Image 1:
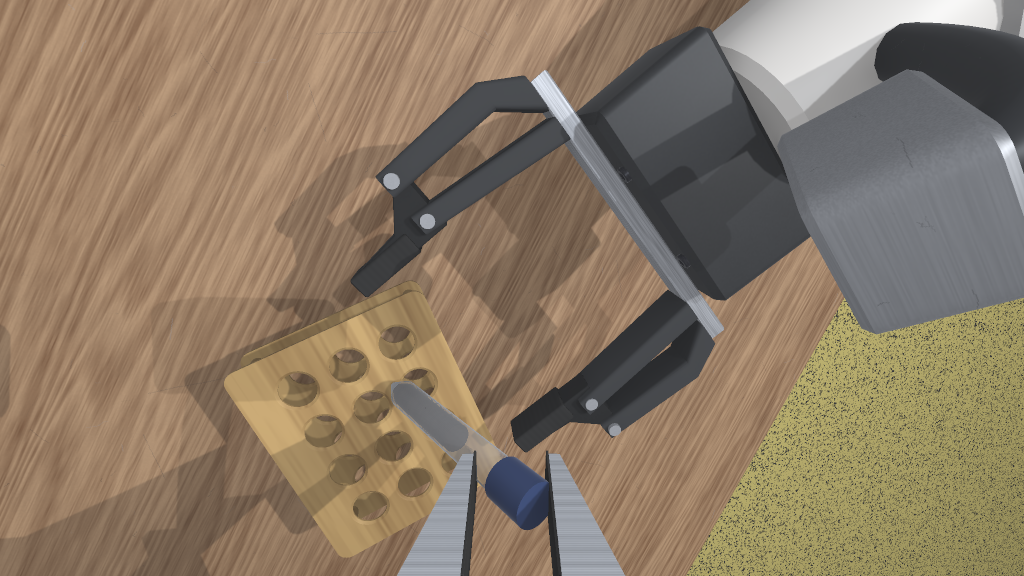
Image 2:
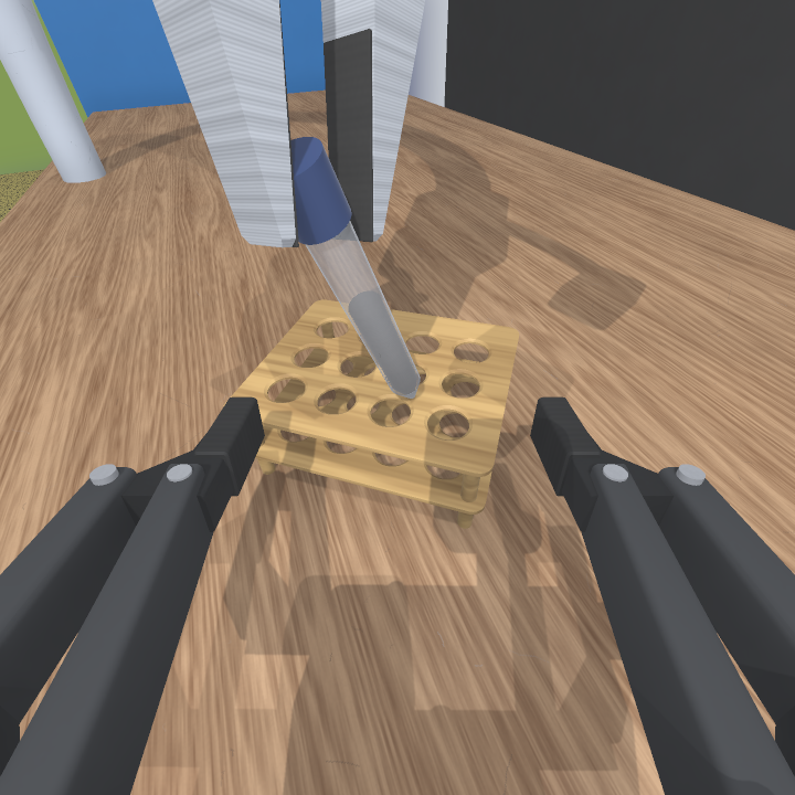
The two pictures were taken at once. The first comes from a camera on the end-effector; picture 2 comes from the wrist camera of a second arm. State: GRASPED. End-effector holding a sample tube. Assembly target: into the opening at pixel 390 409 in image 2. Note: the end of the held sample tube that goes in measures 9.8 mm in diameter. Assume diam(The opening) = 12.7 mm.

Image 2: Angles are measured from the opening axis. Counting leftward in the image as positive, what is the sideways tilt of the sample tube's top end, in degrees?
15°
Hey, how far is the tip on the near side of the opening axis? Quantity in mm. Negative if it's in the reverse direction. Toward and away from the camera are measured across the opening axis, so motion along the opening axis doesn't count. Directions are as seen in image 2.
-5.7
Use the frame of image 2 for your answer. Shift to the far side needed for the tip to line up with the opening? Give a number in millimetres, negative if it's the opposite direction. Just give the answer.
-5.7
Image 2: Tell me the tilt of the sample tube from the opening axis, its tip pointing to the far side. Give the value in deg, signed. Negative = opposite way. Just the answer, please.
16
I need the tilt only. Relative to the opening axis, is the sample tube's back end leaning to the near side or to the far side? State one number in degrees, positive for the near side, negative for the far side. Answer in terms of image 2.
16
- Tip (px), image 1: (393, 385)
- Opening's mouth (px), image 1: (418, 385)
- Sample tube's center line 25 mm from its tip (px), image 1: (425, 412)
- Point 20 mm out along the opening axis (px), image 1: (423, 410)
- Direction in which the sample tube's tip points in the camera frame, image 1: [-0.62, -0.19, 0.76]
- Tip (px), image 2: (411, 395)
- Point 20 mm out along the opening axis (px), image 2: (387, 359)
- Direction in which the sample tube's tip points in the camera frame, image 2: [0.28, 0.48, 0.83]
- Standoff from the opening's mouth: 0.6 mm
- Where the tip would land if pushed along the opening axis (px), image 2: (411, 396)
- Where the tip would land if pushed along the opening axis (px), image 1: (393, 384)
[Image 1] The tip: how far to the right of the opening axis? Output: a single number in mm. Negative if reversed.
-8.7
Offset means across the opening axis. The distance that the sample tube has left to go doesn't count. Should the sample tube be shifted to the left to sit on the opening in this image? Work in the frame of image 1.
No
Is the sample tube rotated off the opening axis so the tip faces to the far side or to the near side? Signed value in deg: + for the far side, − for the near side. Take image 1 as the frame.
-3
